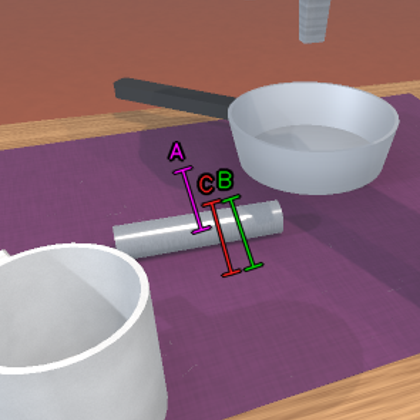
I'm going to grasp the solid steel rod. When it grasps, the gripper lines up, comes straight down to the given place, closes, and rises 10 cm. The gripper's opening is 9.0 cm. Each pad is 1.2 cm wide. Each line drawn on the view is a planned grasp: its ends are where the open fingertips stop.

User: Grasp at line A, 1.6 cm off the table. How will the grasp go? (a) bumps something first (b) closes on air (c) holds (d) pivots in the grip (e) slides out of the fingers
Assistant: a
